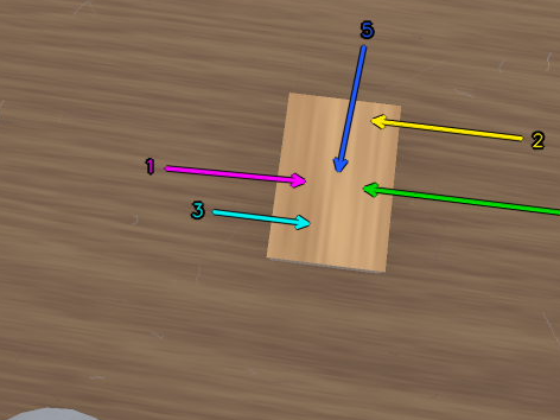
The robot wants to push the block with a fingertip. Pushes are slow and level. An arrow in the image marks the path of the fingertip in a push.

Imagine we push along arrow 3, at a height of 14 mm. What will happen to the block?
It slides, and turns counterclockwise by about 30° (seen from above).
